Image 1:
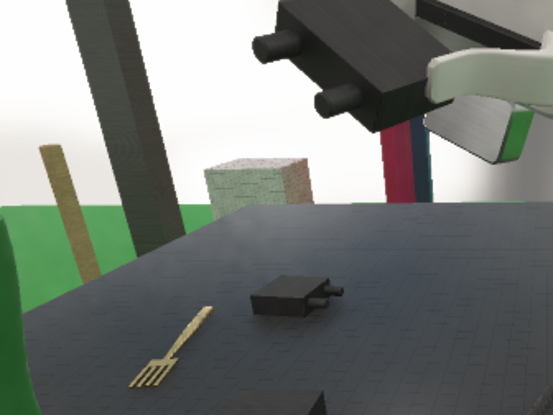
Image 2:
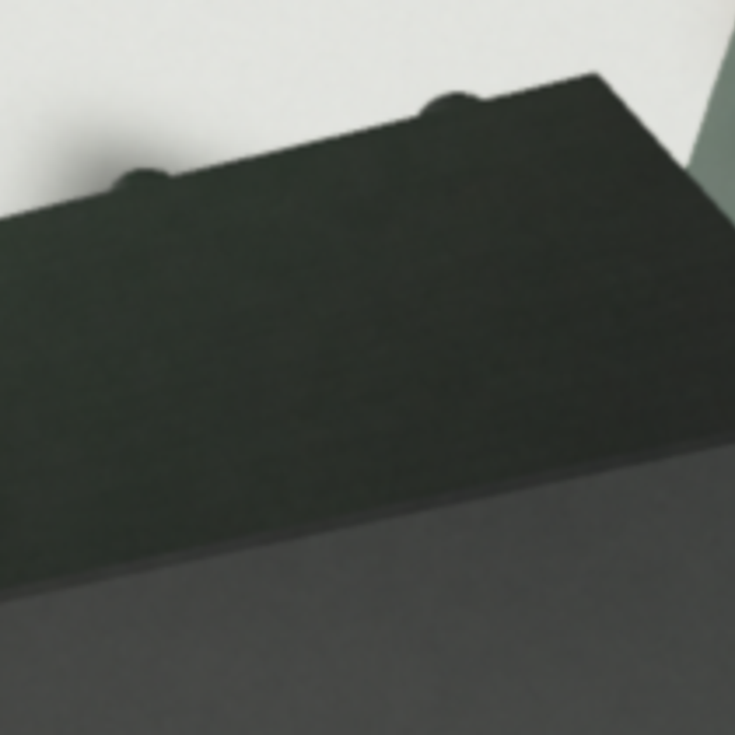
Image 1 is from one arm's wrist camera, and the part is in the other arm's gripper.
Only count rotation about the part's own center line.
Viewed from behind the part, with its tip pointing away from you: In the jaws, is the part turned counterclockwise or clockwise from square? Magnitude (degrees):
counterclockwise, 17 deg

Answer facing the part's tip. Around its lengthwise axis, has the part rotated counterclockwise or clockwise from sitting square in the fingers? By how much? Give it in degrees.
clockwise, 17 deg
